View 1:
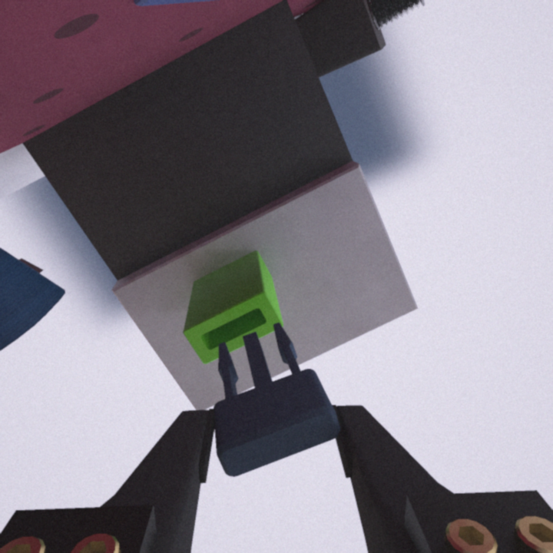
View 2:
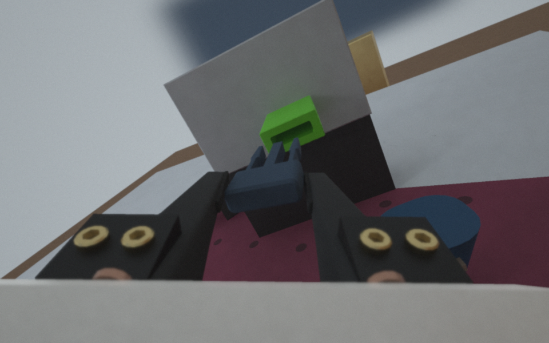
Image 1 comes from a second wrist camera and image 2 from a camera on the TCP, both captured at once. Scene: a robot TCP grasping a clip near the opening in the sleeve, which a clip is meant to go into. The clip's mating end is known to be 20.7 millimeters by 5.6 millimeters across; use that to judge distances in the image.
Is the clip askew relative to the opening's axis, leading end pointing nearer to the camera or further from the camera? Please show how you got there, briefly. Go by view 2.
If it were straight, the clip would be seen about 19° from end-on
It's seen about 22° from end-on
Its back end leans 22 - 19 = 3° further from the camera, so its leading end points nearer to the camera
So: Nearer
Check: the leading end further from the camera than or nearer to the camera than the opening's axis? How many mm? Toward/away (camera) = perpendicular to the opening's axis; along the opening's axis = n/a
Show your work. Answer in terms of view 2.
View 2: leading end at (279,147), opening at (291,134)
View 1: leading end at (252,341), opening at (233,329)
Let g be the gap along the axis, d the offset away from view 2's camera, and s the offset to the right in view 2
s ≈ -5.2 mm
In view 2 it looks 5.9 mm out along the axis: 0.28 g + 0.96 d + 0.06 s = 5.9
In view 1 it looks 3.5 mm out along the axis: 0.46 g - 0.89 d - 0.02 s = 3.5
Solving: g = 12.7 mm, d = 2.8 mm
So: Further, 2.8 mm
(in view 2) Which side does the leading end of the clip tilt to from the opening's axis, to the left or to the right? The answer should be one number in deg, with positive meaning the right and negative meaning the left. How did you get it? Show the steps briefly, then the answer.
Leading end at (279,147)
30 mm back along its center line: (268,177)
If it were straight, that would be at (275,174)
The difference has a component of 6.7 px to the left
At about 2.81 px/mm, that's 6.7 / 2.81 = 2.4 mm
Its back end leans asin(2.4 / 30) = 5° that way, so its leading end points to the right
So: 5
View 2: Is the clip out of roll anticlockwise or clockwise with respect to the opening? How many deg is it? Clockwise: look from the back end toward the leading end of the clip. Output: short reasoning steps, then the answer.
Across its leading end, its midline runs from (260,152) to (299,143)
Matched to the opening, that would run from (261,154) to (298,140)
So it's rolled about 9° clockwise
So: Clockwise, 9°
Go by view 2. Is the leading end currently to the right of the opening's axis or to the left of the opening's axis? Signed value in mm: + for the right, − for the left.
-5.2
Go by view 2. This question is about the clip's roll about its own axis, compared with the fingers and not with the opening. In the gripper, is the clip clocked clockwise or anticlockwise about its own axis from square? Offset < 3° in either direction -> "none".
Anticlockwise
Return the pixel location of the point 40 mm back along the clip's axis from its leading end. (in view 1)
(276,429)
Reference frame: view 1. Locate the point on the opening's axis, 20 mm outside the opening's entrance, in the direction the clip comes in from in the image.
(234,363)
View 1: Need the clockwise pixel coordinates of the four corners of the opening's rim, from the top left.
(199,336), (259,307), (267,322), (208,350)
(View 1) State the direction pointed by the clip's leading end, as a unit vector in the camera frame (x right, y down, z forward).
[-0.18, -0.32, 0.93]
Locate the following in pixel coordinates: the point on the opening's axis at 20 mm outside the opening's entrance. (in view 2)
(291,147)
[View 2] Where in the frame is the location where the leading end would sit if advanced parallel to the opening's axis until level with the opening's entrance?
(280,139)
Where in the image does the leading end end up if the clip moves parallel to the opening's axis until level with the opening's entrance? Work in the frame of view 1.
(250,321)
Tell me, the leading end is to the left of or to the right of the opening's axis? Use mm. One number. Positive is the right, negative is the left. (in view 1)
5.4
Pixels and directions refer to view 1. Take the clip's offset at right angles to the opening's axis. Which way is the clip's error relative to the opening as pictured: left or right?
Right
